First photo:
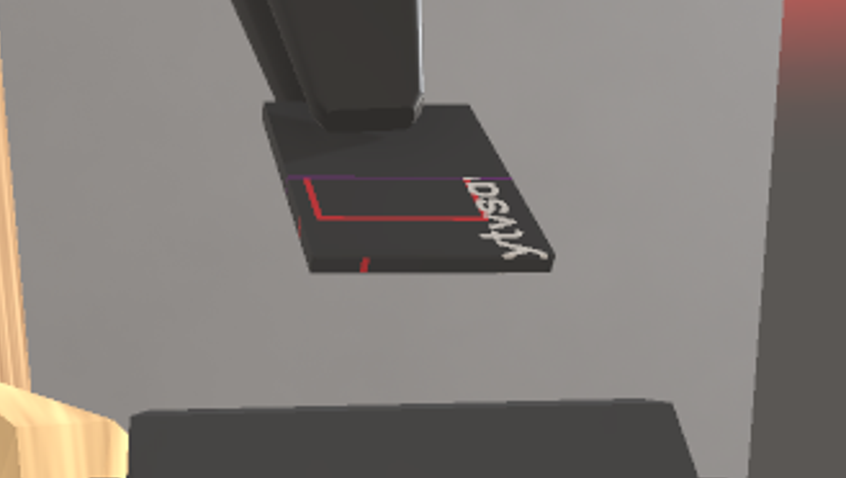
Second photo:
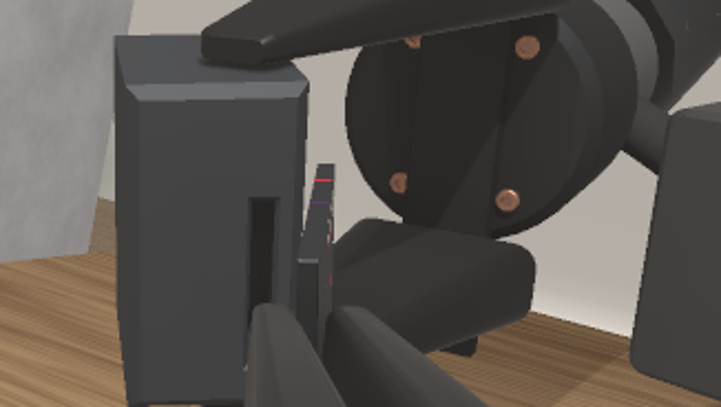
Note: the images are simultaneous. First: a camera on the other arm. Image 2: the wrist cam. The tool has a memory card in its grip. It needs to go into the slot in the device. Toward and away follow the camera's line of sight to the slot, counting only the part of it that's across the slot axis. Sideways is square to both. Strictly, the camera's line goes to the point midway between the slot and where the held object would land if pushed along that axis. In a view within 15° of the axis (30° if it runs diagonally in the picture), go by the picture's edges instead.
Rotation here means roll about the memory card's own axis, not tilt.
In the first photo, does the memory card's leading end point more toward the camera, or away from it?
toward
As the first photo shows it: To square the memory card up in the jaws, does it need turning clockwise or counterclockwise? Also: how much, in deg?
counterclockwise, 5°
